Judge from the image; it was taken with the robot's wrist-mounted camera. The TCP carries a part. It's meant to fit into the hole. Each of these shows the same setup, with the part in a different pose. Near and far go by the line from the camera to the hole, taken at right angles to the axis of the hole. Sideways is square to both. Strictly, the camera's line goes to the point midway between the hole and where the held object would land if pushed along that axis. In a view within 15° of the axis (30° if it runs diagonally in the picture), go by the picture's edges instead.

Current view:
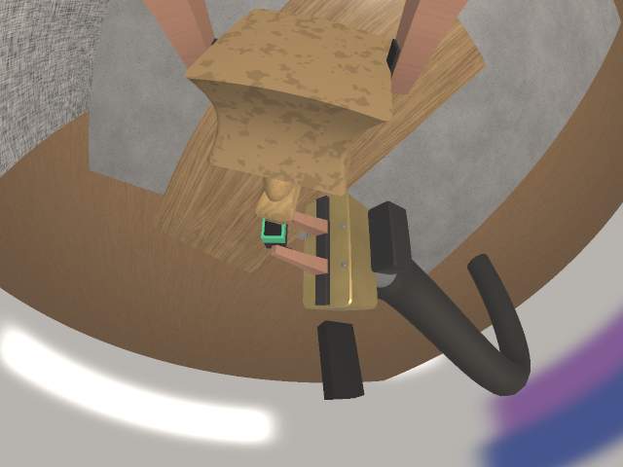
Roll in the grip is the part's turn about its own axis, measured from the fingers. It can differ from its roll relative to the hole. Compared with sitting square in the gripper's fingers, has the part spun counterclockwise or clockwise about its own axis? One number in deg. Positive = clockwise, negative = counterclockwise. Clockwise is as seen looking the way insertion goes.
10

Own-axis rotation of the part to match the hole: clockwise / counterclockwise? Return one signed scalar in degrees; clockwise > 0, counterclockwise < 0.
-10
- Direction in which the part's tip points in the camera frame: [-0.18, 0.33, 0.93]
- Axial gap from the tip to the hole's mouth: 16.4 mm

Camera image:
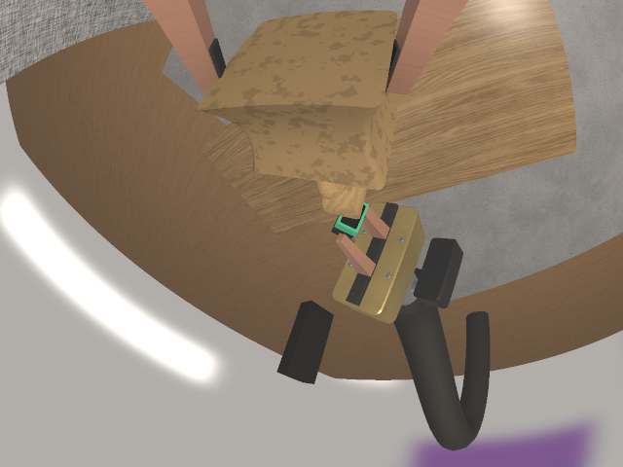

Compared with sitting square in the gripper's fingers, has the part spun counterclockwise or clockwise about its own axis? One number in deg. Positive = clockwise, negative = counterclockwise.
16

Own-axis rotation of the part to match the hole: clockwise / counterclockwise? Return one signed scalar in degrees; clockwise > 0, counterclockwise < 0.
9
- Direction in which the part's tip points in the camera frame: [0.26, 0.29, 0.92]
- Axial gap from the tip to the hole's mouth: 12.2 mm

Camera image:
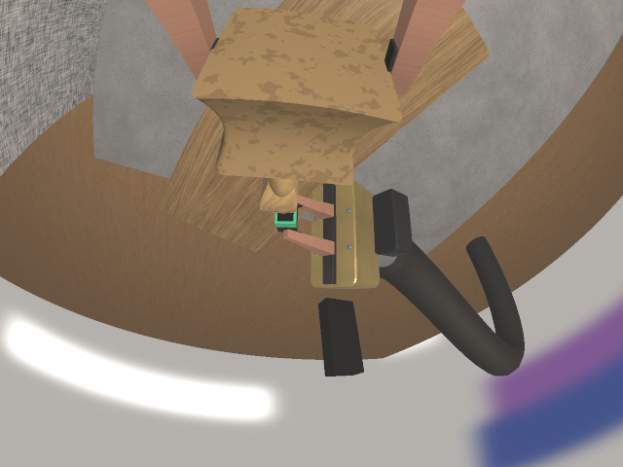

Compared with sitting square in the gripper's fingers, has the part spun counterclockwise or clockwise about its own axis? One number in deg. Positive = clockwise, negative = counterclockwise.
0

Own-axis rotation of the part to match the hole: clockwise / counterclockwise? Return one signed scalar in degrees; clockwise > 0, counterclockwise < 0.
0
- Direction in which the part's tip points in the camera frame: [-0.18, 0.26, 0.95]
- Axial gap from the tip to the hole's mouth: 26.4 mm

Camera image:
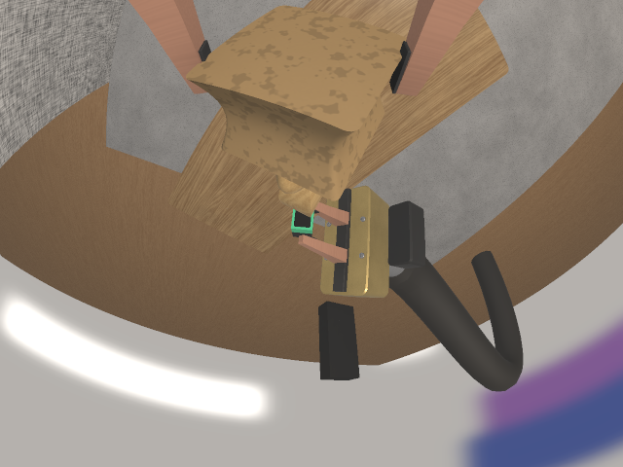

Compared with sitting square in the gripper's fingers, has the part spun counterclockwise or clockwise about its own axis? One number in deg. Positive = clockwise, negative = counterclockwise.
27

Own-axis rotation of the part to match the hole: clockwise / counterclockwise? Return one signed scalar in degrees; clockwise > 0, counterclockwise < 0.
-23
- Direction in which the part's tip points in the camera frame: [-0.01, 0.26, 0.96]
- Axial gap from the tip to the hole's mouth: 24.7 mm

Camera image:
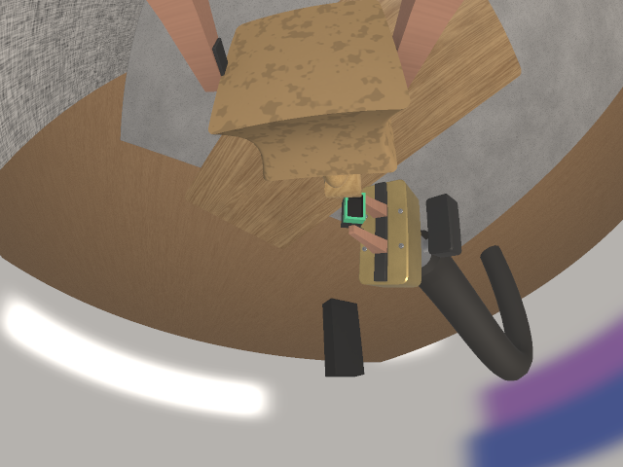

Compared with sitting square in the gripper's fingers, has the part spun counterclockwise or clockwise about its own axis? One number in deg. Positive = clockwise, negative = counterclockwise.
-1

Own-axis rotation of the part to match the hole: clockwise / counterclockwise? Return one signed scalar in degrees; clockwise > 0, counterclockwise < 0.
3
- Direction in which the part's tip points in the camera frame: [0.23, 0.15, 0.96]
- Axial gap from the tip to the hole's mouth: 28.6 mm

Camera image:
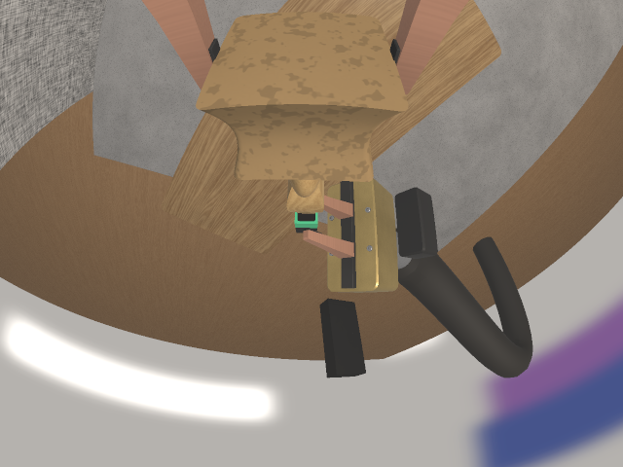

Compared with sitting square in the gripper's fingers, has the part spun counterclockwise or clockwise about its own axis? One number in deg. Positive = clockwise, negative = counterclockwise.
0

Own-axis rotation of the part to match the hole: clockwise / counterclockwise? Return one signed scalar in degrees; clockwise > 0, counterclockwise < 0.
0
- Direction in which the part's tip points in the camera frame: [-0.01, 0.26, 0.97]
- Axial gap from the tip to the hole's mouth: 10.5 mm
